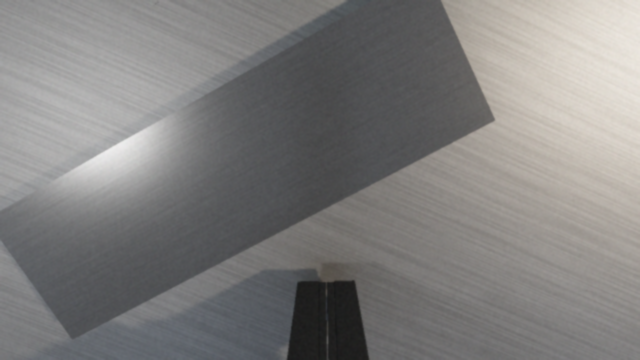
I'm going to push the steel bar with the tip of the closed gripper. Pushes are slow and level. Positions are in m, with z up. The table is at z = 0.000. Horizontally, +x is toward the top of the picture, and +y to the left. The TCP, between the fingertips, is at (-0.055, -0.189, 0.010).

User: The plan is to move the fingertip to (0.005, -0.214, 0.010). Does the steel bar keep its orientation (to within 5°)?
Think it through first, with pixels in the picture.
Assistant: The push goes from (326, 303) to (416, 103).
In the picture, it goes mostly up.
The center of mass is at (239, 166).
The push's line passes right of the center of mass.
Pushing up, right of the center of mass, turns it counterclockwise.
Answer: No

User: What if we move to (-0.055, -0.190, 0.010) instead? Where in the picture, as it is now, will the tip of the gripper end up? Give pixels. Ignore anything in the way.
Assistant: (328, 301)

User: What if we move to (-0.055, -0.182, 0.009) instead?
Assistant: (302, 302)
